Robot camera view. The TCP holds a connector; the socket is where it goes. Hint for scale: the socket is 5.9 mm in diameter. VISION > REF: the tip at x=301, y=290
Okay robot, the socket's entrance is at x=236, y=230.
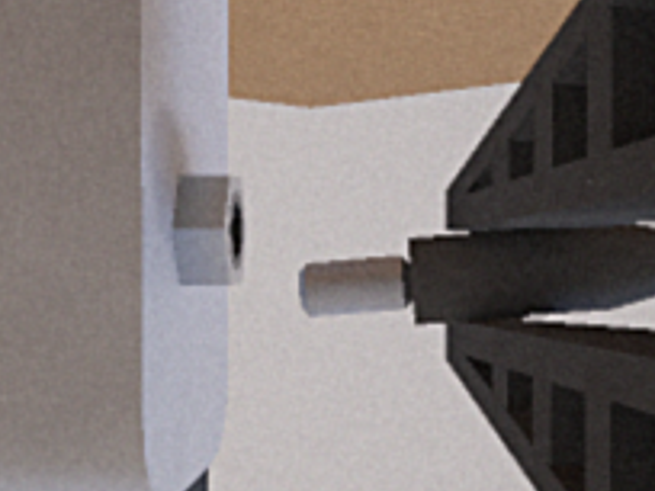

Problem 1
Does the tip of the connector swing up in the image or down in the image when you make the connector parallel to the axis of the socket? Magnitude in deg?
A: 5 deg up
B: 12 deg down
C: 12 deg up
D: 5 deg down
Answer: A
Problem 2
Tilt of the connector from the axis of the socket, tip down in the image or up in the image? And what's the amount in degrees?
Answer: Down, 5 deg
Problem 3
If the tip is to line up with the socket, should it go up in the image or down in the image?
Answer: Up
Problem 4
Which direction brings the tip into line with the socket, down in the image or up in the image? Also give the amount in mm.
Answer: Up, 6 mm
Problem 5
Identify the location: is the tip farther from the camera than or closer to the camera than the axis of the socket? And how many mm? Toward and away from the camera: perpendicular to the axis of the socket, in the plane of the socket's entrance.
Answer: Closer, 3 mm
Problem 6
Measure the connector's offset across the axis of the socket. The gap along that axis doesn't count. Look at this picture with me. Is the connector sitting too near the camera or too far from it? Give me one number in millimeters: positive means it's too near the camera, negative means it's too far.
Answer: +3 mm
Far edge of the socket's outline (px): x=241, y=231
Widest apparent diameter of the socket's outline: 57 px
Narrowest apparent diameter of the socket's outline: 11 px
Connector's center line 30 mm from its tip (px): x=608, y=265
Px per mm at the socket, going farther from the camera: 1.8
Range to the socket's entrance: 10.8 cm
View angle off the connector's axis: 83 deg
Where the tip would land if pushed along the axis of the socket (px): x=231, y=290
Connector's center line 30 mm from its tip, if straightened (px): x=609, y=292
